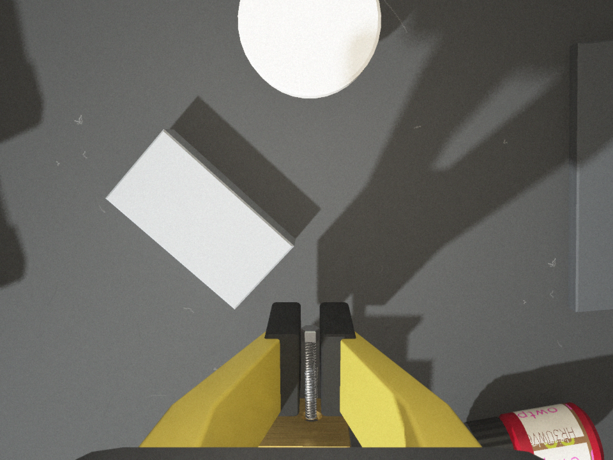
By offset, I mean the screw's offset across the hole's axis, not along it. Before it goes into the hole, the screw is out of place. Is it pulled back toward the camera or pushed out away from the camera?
Pulled back

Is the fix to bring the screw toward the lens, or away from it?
Away from the lens, 5.2 mm.
